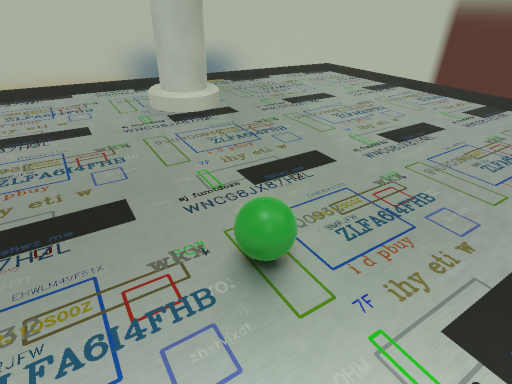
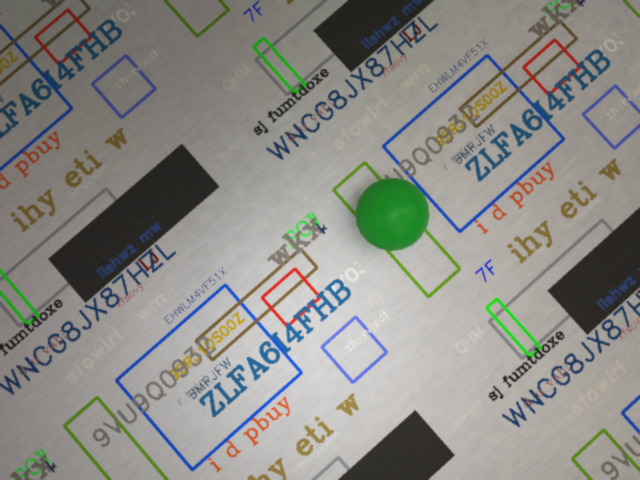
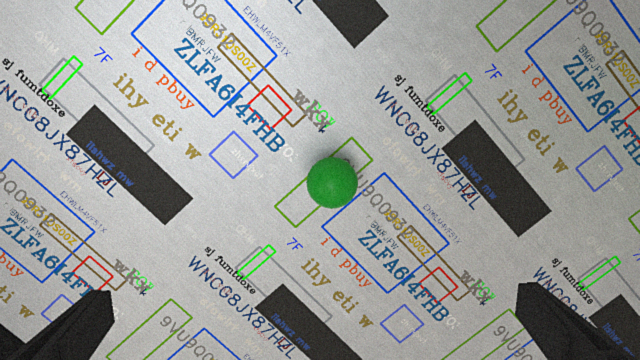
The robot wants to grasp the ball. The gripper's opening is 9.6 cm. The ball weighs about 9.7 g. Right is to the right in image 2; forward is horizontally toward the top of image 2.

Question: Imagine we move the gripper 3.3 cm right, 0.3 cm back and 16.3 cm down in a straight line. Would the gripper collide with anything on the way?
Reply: No.
